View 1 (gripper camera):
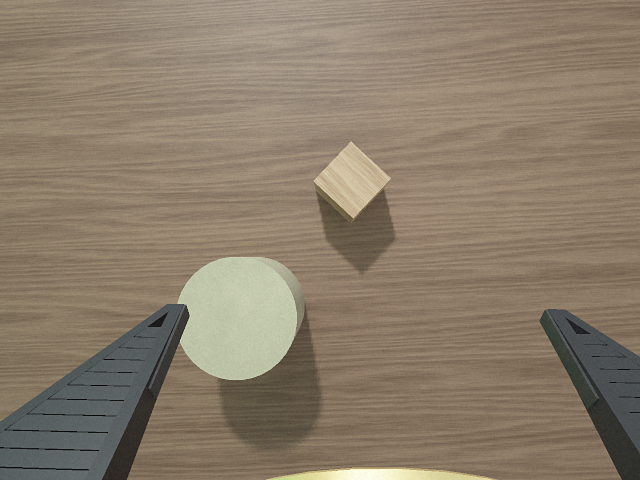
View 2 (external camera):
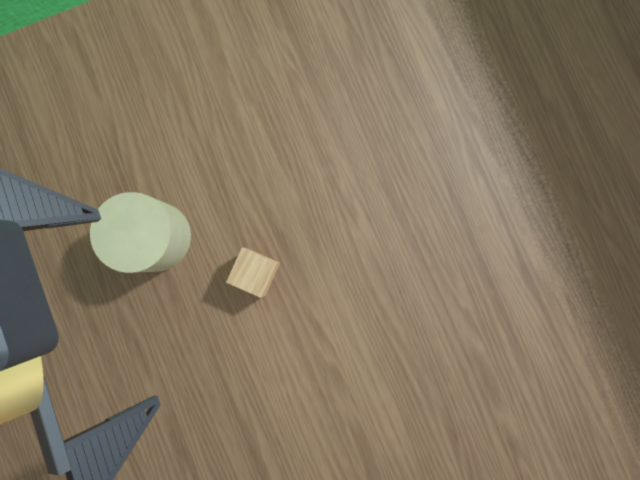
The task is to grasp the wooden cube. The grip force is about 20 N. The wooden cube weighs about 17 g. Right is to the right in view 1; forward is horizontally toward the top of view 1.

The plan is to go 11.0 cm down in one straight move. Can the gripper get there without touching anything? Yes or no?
No
